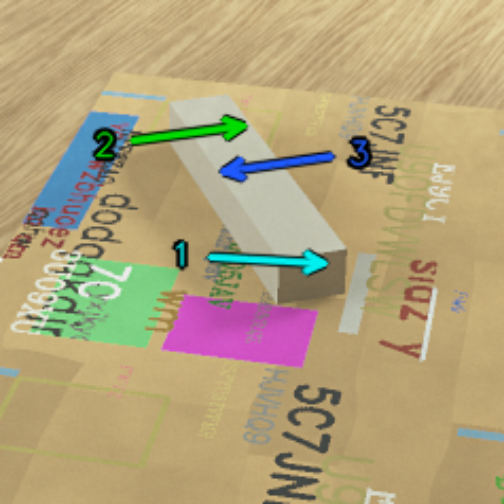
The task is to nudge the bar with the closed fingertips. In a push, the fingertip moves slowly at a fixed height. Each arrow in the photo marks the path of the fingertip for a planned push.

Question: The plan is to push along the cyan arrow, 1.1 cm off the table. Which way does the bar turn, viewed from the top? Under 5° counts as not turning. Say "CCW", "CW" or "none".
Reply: CCW

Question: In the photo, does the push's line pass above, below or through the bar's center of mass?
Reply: Below it

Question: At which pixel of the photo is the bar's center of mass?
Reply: [250, 190]

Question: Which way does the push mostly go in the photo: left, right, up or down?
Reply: right

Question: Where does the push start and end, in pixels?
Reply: From [211, 257] to [323, 263]
